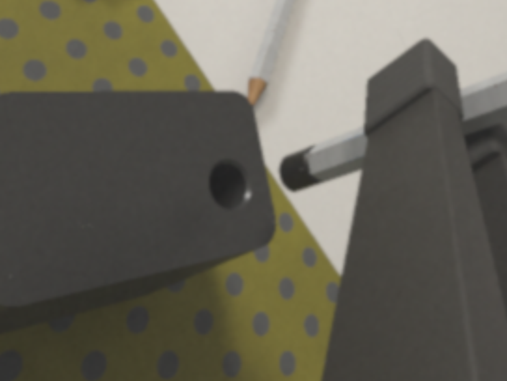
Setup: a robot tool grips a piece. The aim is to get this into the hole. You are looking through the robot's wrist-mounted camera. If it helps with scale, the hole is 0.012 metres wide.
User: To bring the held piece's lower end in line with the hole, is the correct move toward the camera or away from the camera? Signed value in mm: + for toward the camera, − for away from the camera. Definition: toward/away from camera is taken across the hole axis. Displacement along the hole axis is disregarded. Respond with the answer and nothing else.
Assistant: 1.4
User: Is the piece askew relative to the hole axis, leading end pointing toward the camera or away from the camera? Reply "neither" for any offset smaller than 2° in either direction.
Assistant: neither
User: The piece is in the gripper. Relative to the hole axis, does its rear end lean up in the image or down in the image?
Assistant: down
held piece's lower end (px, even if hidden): [289, 174]
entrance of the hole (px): [230, 184]
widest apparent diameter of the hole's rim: 46 px
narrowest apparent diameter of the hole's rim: 36 px
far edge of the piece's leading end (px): [299, 169]
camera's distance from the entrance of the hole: 19.0 cm
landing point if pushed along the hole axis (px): [240, 198]
